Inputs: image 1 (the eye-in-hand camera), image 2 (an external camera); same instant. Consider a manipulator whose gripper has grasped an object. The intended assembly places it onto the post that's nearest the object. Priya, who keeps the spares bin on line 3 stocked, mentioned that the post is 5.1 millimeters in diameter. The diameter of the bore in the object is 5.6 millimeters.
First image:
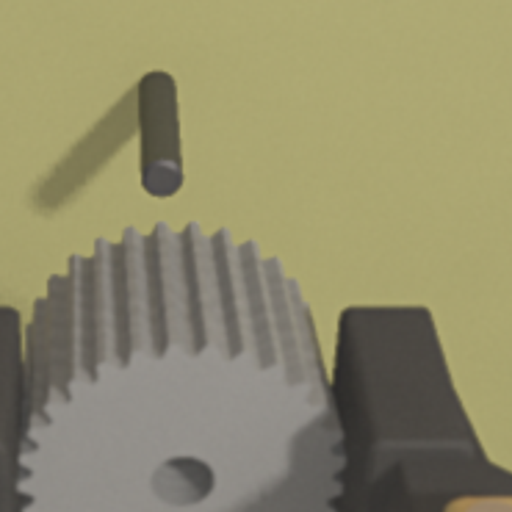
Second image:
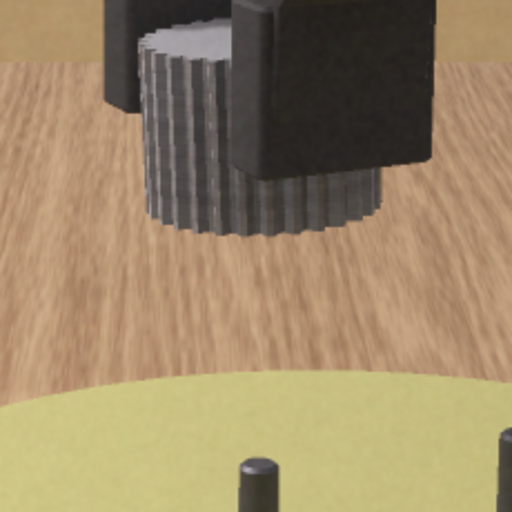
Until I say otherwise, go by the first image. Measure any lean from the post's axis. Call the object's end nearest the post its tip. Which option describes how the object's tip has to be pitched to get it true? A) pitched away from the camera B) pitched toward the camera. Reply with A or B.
B
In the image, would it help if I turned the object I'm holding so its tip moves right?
Yes
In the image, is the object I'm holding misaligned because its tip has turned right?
No
